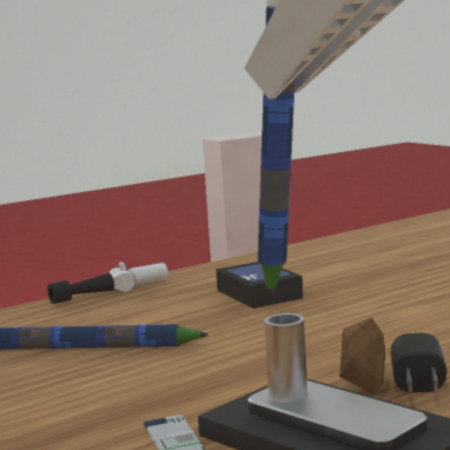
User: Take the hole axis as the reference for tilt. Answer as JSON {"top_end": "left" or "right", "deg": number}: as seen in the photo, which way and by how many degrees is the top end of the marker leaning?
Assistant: {"top_end": "right", "deg": 5.0}
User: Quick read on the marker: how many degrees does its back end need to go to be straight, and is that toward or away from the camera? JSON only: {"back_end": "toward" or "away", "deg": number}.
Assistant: {"back_end": "away", "deg": 6.9}
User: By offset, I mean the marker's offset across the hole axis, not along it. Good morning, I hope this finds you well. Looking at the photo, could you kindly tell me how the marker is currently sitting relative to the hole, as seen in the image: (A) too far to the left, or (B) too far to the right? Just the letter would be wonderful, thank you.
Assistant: A
